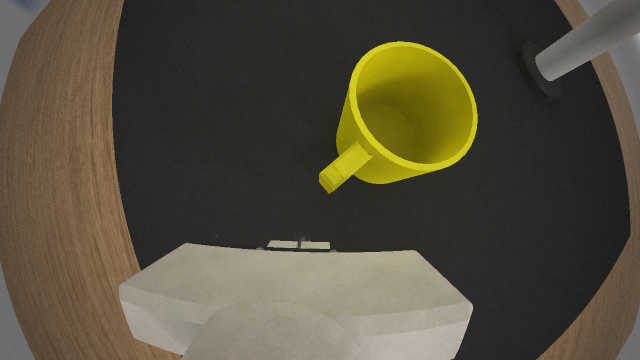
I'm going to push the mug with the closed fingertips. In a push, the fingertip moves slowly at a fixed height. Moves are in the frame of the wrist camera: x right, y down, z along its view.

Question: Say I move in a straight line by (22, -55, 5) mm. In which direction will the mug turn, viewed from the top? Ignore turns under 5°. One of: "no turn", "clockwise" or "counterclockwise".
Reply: clockwise
